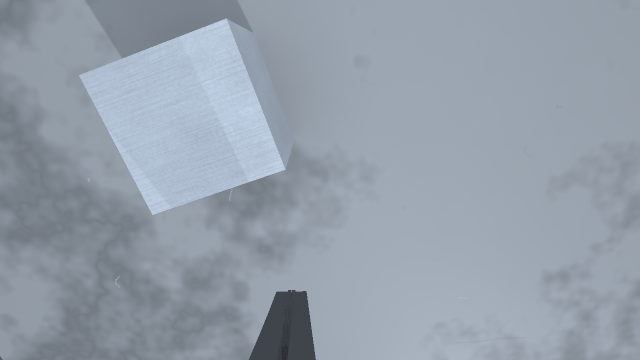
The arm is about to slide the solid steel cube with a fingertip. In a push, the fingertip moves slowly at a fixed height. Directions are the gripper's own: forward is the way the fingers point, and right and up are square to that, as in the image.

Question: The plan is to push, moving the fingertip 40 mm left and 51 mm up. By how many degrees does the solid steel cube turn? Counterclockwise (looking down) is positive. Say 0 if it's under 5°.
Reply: -25

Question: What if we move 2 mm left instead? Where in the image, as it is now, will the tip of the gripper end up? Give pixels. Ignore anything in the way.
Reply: (287, 305)

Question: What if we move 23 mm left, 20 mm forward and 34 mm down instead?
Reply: (246, 342)

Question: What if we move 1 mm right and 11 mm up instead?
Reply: (293, 280)
